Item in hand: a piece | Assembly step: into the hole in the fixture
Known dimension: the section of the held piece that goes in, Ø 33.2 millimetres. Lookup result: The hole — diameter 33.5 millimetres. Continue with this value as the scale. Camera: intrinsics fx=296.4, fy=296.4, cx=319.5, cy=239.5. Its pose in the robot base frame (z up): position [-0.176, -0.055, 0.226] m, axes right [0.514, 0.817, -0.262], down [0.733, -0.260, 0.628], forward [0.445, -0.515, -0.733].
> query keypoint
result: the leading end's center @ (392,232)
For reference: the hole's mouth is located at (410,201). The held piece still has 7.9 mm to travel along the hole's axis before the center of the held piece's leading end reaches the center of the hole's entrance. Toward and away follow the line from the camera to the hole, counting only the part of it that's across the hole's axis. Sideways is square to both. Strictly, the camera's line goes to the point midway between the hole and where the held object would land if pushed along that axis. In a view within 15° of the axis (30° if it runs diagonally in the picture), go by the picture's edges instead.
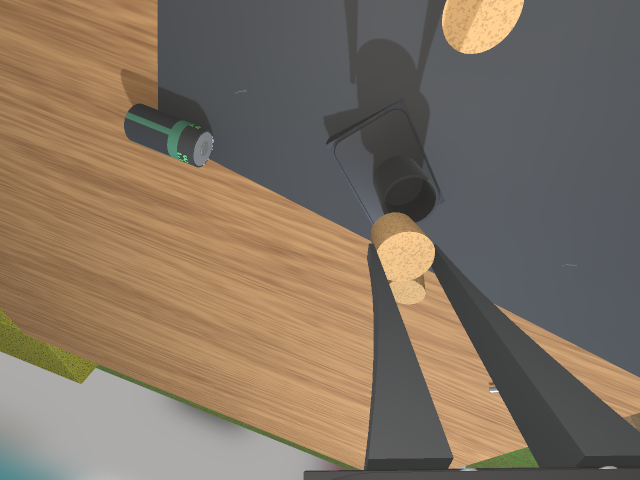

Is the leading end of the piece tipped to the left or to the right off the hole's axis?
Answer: left
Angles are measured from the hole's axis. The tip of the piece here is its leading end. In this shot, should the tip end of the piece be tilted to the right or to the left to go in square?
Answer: It should be tilted to the right.
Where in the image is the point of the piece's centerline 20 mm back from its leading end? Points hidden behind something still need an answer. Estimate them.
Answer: (400,248)
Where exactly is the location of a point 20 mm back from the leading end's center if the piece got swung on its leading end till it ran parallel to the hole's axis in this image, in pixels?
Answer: (399,248)
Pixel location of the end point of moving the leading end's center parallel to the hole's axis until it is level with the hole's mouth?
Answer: (390,226)
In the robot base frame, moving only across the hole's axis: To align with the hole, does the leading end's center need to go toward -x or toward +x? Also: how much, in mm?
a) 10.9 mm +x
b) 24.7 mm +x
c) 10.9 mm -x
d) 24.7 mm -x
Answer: c
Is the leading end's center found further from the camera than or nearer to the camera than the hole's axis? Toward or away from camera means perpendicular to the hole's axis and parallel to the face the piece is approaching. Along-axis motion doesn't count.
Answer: further
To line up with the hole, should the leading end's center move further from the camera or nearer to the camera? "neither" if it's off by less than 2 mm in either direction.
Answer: nearer
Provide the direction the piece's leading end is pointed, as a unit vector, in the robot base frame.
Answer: [0.00, -0.33, -0.95]
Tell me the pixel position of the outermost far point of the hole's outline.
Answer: (418,221)
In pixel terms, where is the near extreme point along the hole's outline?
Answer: (400,180)
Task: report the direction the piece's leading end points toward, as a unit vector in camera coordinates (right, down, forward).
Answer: [-0.02, -0.51, 0.86]
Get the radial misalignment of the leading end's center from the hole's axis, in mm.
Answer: 21.7
